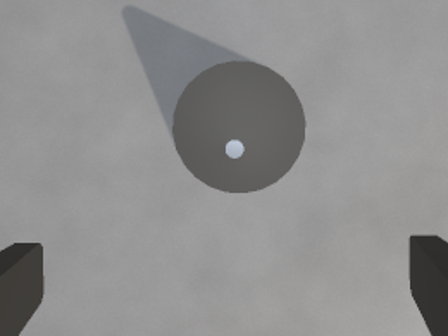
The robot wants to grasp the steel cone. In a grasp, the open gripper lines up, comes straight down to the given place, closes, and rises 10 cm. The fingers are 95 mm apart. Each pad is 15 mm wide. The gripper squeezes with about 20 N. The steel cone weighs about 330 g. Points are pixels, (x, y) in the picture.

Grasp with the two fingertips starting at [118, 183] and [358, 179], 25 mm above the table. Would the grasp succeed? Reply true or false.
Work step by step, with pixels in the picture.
Way in: clear.
The fingers overlap it by 8 mm from their tips.
They meet a corner or a slope.
That's too steep for friction to hold.
Answer: false
